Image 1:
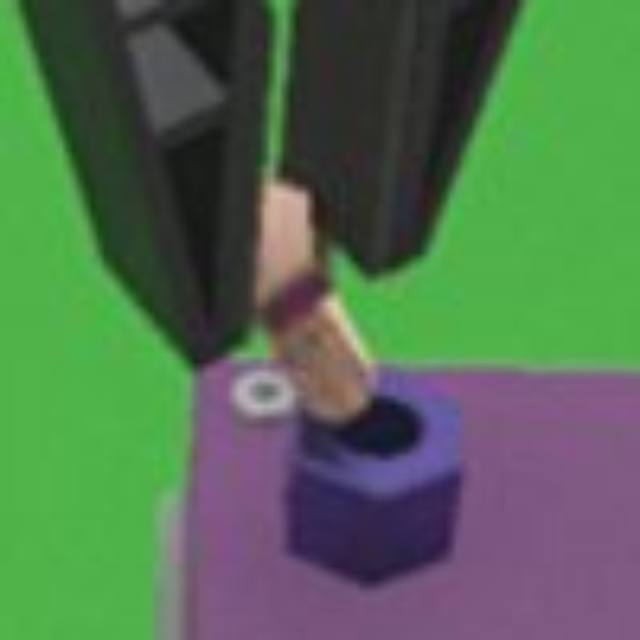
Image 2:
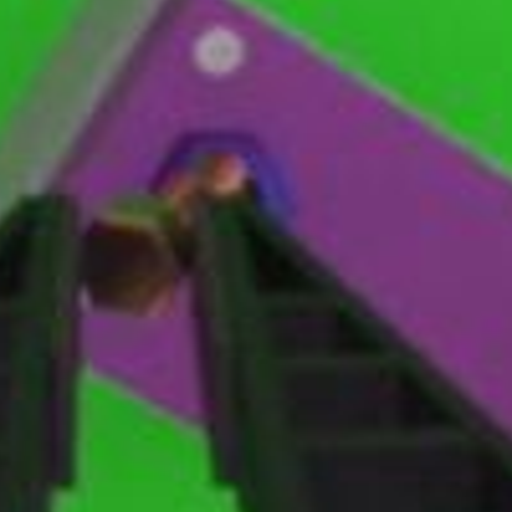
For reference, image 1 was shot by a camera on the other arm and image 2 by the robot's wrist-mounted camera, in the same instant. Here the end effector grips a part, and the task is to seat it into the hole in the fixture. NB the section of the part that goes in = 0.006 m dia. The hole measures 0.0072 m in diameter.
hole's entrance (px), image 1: [378, 426]

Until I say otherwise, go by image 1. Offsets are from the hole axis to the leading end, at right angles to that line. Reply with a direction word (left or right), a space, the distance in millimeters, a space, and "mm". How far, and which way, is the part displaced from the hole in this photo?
left 3.5 mm

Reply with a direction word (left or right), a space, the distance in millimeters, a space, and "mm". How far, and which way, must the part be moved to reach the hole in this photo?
right 3.5 mm
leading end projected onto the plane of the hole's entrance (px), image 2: [215, 171]
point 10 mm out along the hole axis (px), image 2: [247, 224]
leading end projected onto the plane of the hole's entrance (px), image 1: [334, 405]
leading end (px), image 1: [336, 387]
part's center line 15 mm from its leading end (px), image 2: [169, 222]

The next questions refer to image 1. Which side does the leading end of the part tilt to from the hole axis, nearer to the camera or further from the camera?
further
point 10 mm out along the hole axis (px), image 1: [391, 330]

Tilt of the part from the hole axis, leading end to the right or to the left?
right

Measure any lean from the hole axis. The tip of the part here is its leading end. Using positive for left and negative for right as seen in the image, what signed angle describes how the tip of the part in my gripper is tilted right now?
-15.0°

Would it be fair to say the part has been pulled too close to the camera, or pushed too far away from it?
pushed

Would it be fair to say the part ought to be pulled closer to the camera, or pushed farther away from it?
pulled
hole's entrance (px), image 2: [230, 206]
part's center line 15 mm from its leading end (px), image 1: [291, 306]
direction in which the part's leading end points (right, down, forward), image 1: [0.36, 0.34, 0.87]
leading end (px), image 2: [218, 174]
